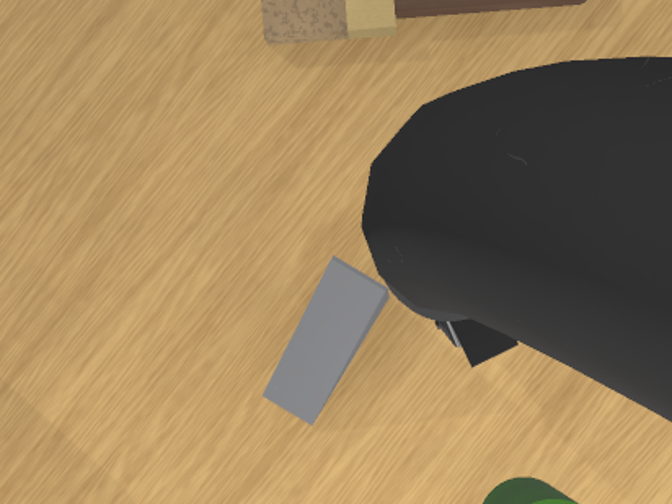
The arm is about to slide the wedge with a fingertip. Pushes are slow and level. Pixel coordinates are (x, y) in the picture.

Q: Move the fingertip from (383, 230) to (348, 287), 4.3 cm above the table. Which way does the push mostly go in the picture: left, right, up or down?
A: down

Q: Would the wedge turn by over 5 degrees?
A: No.
